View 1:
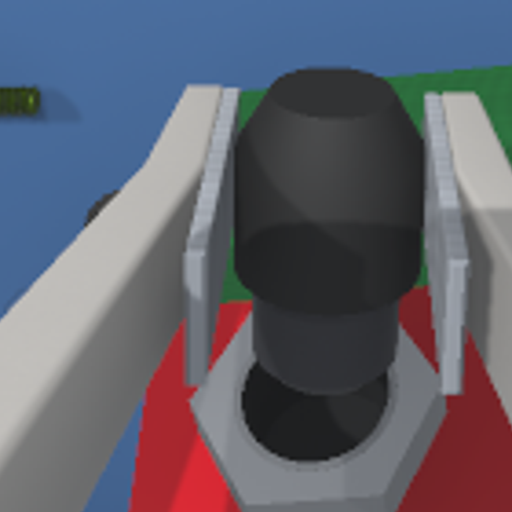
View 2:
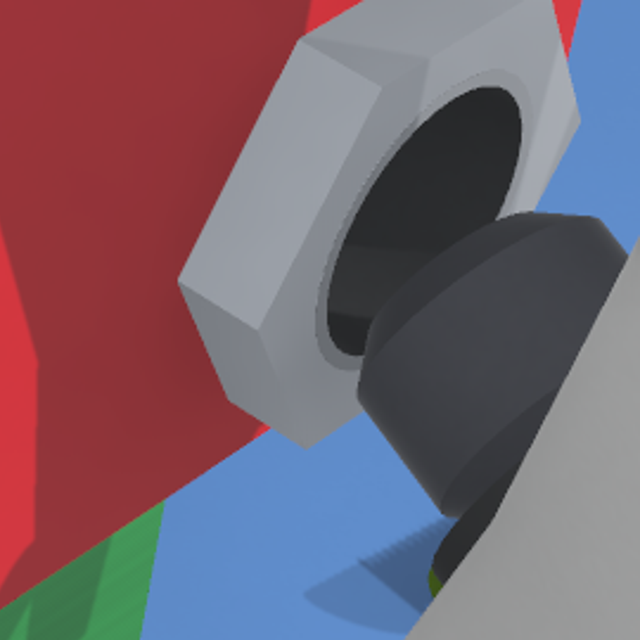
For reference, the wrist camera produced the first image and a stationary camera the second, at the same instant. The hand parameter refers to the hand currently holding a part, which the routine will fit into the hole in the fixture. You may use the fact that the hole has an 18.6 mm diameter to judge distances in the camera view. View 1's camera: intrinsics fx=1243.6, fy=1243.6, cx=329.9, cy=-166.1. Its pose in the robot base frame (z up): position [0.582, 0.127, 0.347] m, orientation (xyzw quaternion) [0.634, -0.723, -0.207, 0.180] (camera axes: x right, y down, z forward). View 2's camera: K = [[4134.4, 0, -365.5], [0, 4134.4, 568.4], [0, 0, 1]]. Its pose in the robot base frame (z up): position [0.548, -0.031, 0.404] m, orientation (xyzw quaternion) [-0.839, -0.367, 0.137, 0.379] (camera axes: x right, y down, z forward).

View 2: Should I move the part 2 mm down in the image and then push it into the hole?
No. That move goes the wrong way. Tilt the part's tail end 21 degrees up in the image and 6 degrees towards the camera, pivoting on its tip. Shift the part 2 mm up in the image. Then guide it straight in.
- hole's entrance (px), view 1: (315, 391)
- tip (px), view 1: (324, 362)
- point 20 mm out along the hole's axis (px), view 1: (291, 286)
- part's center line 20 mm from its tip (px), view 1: (328, 215)
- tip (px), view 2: (454, 279)
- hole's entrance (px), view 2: (424, 222)
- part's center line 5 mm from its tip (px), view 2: (503, 343)
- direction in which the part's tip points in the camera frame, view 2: [-0.52, -0.79, 0.32]
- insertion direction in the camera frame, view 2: [-0.69, -0.51, 0.51]
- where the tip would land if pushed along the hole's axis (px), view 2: (404, 249)
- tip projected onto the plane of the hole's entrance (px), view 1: (328, 381)
